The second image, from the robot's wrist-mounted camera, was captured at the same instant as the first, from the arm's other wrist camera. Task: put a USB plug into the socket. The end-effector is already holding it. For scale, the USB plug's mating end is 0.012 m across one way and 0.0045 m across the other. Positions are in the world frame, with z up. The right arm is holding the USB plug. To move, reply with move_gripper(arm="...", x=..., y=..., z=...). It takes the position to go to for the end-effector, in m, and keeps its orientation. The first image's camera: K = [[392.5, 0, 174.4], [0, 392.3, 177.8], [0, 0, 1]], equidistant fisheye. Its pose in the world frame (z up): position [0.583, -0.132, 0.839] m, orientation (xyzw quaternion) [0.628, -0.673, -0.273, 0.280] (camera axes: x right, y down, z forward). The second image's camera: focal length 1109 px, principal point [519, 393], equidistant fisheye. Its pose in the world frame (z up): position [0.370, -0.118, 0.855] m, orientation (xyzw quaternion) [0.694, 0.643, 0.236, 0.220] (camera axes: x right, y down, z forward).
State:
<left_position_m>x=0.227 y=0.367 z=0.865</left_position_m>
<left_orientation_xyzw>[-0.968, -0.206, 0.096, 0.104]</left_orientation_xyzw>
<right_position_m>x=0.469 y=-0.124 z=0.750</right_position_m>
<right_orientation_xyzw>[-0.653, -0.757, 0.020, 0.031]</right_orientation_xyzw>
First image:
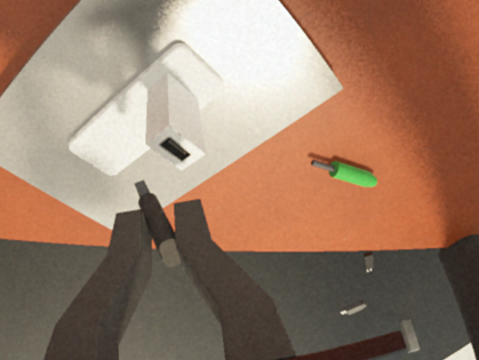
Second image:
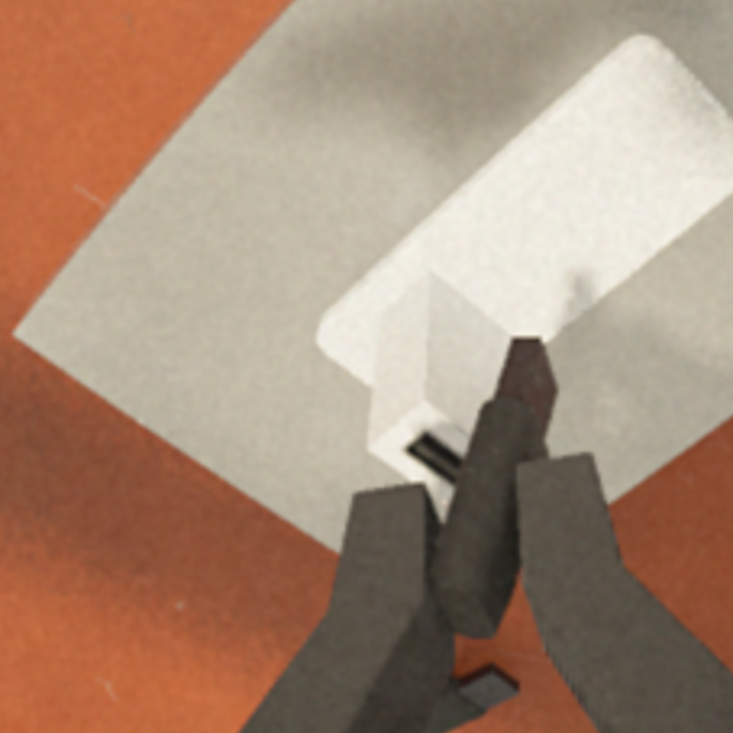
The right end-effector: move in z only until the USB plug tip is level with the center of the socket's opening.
move_gripper(arm="right", x=0.469, y=-0.124, z=0.747)

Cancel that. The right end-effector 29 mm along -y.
move_gripper(arm="right", x=0.469, y=-0.153, z=0.750)
